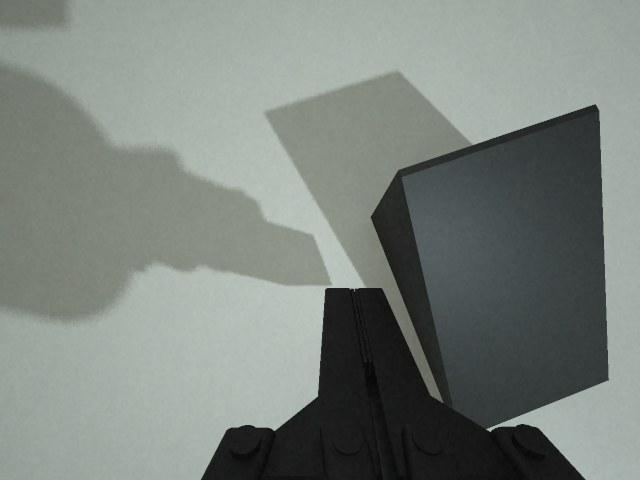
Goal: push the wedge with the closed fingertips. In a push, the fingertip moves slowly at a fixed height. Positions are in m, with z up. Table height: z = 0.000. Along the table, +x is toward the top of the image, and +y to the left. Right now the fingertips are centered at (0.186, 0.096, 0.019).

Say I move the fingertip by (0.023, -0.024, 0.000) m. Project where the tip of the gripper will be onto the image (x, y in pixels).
(428, 231)

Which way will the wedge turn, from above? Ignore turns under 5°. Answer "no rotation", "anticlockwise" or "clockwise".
clockwise

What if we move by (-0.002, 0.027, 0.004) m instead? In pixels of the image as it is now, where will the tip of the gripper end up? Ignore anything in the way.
(259, 314)

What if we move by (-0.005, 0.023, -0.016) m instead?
(282, 323)
